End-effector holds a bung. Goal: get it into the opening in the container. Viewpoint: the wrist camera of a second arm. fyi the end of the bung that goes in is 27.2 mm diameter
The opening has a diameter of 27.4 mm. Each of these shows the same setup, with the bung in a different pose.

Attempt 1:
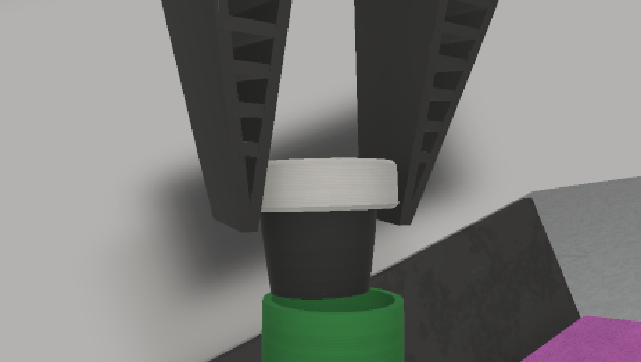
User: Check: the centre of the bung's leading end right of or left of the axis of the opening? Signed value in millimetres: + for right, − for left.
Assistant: -2.9
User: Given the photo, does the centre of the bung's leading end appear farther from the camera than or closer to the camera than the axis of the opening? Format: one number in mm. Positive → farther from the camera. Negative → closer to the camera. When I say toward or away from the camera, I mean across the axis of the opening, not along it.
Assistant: 5.4
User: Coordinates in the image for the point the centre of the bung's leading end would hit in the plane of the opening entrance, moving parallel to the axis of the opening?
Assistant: (320, 292)
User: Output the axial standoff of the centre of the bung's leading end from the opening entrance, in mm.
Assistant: 0.6 mm

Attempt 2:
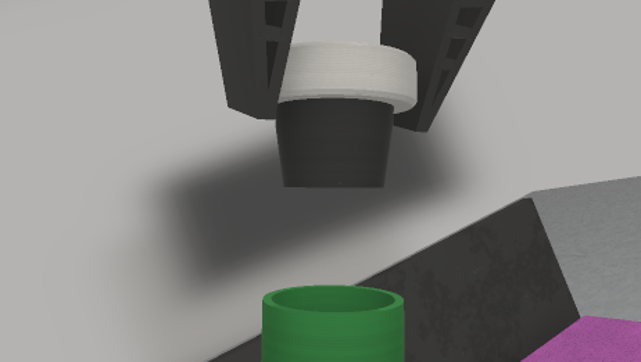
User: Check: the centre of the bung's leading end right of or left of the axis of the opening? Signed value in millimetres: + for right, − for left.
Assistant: 0.0
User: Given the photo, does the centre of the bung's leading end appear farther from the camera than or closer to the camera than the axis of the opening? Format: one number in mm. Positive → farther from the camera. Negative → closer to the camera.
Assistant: 0.0
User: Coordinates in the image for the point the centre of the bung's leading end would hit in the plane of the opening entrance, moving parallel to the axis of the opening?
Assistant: (333, 297)
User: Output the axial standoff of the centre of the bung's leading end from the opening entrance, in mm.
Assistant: 24.3 mm

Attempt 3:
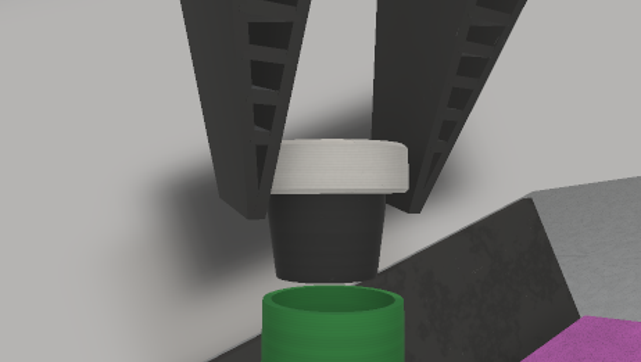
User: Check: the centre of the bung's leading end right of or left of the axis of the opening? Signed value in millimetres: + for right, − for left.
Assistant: -1.4
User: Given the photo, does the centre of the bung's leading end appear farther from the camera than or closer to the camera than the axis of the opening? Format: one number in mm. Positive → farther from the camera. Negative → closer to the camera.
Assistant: 2.2
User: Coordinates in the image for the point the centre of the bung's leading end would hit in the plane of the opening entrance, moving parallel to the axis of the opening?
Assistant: (326, 295)
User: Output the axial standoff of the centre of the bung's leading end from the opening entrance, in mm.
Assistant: 4.6 mm

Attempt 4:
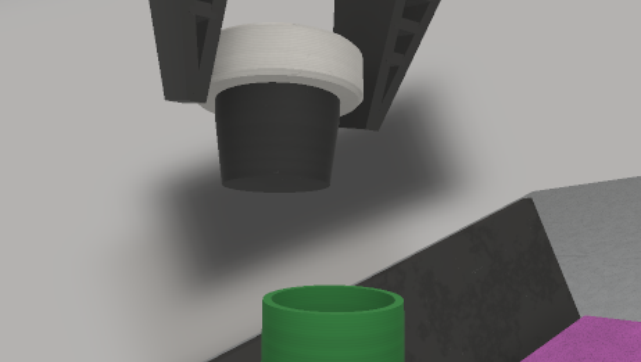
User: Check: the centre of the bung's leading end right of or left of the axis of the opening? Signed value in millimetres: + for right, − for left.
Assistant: -12.6
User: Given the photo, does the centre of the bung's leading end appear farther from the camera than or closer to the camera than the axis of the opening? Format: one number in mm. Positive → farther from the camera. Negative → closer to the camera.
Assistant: -7.7
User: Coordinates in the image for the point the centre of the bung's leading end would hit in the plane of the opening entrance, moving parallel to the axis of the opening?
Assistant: (274, 305)
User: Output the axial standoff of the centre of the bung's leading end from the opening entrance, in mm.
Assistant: 24.7 mm
